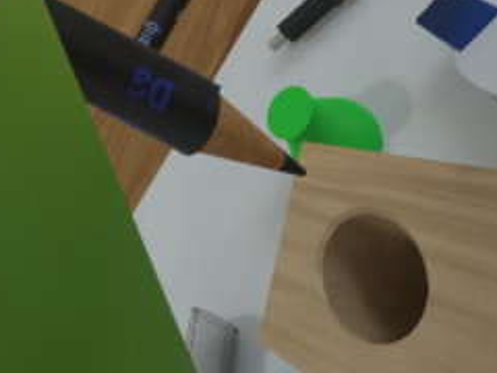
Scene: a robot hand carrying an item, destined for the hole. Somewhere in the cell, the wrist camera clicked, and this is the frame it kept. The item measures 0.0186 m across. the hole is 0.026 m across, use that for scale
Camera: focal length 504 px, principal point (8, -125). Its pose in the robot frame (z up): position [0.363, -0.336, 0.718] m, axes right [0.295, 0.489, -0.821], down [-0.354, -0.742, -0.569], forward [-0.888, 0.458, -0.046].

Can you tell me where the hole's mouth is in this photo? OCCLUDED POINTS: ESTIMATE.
(366, 271)
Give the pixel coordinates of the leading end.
(303, 172)
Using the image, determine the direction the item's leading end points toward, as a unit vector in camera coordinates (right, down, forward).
[0.88, 0.47, -0.01]
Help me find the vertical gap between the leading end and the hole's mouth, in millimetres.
21.2 mm
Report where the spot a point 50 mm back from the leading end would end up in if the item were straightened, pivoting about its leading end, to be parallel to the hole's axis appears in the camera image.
(135, 58)
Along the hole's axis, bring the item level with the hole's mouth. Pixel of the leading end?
(372, 219)
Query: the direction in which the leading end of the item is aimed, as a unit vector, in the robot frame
[0.11, 0.08, -0.99]
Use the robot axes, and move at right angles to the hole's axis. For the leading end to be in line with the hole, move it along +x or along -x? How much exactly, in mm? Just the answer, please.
+x, 0.5 mm
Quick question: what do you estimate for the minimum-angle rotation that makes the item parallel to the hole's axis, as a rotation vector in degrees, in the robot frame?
[-5, 6, 0]
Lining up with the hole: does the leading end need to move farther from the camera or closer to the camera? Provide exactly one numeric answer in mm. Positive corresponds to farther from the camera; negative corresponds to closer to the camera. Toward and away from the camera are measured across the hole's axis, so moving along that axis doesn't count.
-3.5
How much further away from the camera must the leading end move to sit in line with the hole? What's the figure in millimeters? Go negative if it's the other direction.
-3.5
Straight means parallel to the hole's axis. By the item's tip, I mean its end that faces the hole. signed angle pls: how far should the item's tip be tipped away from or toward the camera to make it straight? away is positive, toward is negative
+5°
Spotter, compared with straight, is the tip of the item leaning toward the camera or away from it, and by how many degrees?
Toward the camera, 5°
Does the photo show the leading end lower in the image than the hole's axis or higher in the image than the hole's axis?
Higher
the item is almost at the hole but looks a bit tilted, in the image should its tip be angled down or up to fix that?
its tip should be angled down.
